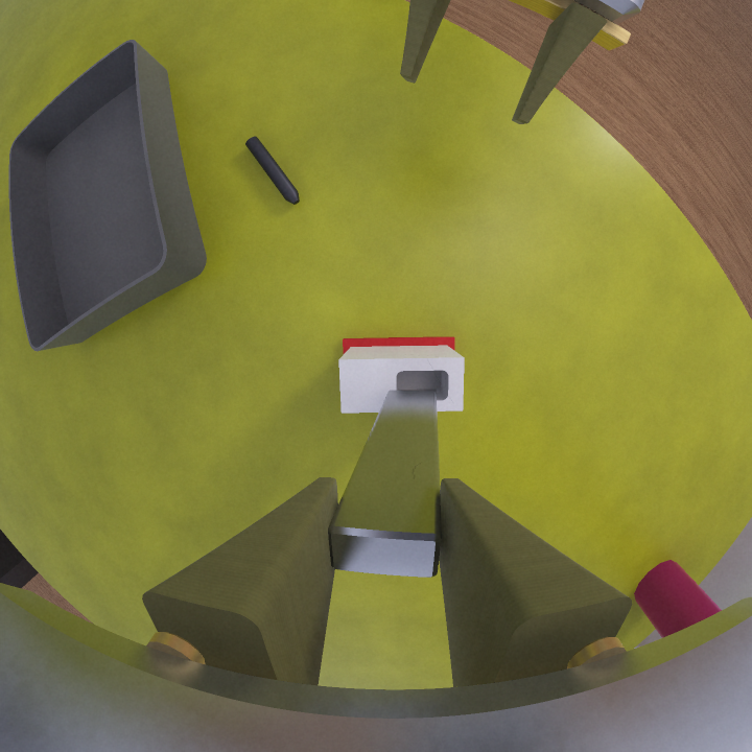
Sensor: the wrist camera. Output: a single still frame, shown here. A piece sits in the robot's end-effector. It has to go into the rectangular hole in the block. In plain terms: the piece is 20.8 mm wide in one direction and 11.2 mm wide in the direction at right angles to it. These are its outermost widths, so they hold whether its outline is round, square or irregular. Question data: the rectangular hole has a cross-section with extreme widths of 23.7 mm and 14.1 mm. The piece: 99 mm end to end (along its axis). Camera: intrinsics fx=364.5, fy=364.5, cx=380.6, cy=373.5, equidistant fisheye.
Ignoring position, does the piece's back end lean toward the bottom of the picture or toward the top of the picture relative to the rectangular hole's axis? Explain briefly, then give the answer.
Tip at (411, 402)
50 mm back along its center line: (403, 450)
If it were straight, that would be at (421, 446)
The difference has a component of 4.3 px toward the bottom of the picture
At about 3.04 px/mm, that's 4.3 / 3.04 = 1.4 mm
Its back end leans asin(1.4 / 50) = 2° that way, so its tip points toward the top of the picture
So: Down

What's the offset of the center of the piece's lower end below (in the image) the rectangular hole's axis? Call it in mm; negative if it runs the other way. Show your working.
Tip at (411, 402), rectangular hole at (422, 385)
Gap along the axis ≈ 9.0 mm
Pushed straight in, it lands at (410, 397)
Its miss has a component of 11.4 px toward the bottom of the picture
Scale that way ≈ 2.14 px/mm
Offset = 11.4 / 2.14 = 5.3 mm
So: 5.3

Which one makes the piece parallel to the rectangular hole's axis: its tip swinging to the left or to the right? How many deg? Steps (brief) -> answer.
Tip at (411, 402)
50 mm back along its center line: (403, 450)
If it were straight, that would be at (421, 446)
The difference has a component of 17.8 px to the left
At about 3.3 px/mm, that's 17.8 / 3.3 = 5.4 mm
Its back end leans asin(5.4 / 50) = 6° that way, so its tip points to the right
So: Left, 6°

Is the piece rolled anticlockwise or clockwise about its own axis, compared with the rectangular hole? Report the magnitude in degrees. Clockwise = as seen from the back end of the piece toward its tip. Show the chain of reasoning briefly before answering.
Across its tip, its midline runs from (390, 401) to (433, 403)
Matched to the rectangular hole, that would run from (390, 402) to (433, 402)
So it's rolled about 1° clockwise
So: Clockwise, 1°
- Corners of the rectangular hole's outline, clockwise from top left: (396, 371), (448, 370), (448, 400), (396, 401)
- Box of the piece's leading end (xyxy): [390, 391, 433, 413]
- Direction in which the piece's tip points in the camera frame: [0.13, -0.21, 0.97]
